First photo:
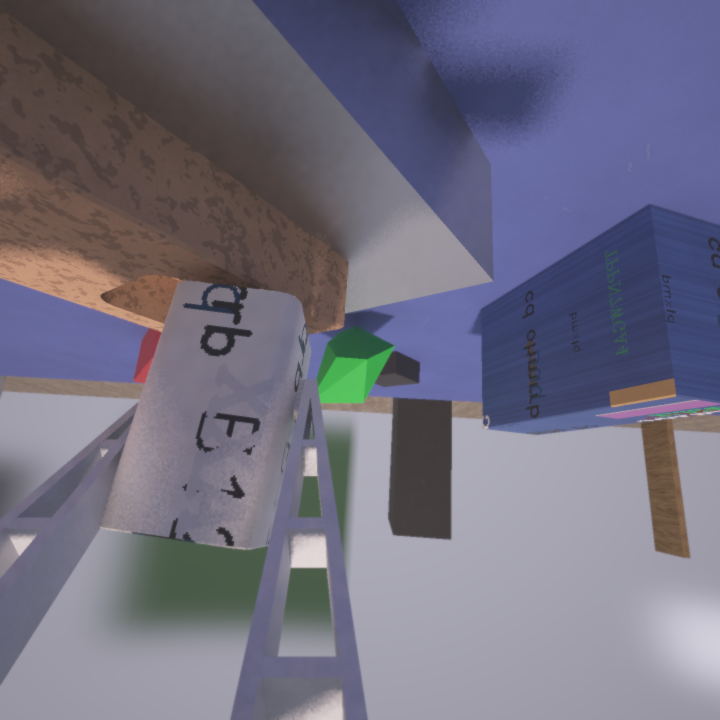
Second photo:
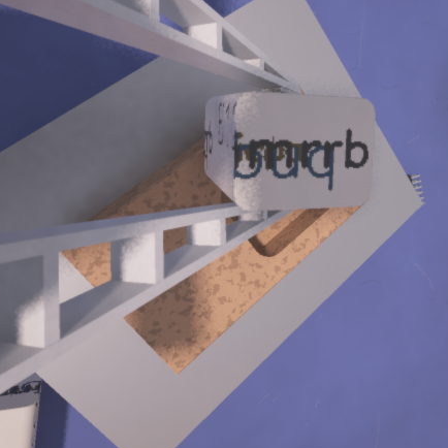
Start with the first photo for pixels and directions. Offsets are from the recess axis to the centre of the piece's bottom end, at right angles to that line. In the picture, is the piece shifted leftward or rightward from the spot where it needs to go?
It's shifted rightward.
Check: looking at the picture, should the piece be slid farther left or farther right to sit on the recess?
Farther left
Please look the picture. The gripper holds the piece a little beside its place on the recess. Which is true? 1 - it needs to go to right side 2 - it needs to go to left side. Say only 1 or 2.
2
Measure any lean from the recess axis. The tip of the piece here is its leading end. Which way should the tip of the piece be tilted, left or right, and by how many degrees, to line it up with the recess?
Left, 6 degrees
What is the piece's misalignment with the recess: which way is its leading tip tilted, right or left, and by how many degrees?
Right, 6 degrees
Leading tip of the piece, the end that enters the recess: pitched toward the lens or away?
Away
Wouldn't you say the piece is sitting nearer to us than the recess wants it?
Yes
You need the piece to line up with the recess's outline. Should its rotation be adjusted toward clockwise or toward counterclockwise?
It should be adjusted toward counterclockwise.
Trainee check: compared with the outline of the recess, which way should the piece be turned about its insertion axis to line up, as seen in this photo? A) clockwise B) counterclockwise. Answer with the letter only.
B
